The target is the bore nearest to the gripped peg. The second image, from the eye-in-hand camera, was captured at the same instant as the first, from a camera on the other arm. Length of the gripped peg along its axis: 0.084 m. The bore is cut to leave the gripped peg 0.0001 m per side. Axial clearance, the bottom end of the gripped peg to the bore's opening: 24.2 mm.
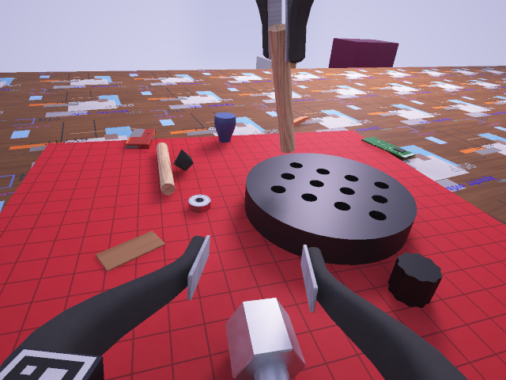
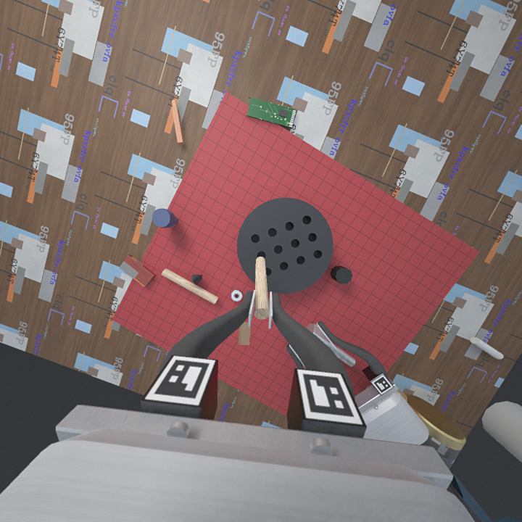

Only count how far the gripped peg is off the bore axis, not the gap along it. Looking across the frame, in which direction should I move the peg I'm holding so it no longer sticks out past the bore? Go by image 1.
To the right.
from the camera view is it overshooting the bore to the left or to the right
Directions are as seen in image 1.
to the left
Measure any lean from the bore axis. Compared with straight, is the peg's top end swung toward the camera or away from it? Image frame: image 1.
The top end is swung toward the camera.
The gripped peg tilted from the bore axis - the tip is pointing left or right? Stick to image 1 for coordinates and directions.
right
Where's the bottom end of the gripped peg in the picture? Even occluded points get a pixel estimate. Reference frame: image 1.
[287, 148]
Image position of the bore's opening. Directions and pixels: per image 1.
[287, 176]
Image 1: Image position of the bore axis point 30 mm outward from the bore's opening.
[292, 139]
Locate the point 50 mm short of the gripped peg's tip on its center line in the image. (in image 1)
[282, 85]
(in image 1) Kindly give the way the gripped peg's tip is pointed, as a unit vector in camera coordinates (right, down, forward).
[0.14, 0.69, 0.71]
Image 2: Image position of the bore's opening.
[261, 255]
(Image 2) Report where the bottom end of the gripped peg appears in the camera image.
[260, 260]
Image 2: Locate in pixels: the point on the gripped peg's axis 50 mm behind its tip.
[261, 286]
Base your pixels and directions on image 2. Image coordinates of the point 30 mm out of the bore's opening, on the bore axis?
[260, 257]
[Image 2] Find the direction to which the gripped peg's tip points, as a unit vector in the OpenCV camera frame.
[-0.02, -0.45, 0.89]
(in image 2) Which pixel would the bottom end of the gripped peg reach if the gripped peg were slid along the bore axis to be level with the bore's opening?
[260, 258]
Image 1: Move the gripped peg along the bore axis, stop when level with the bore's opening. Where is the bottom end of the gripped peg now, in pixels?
[284, 177]
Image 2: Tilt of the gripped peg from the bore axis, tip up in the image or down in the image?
up
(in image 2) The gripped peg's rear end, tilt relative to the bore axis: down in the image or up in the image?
down
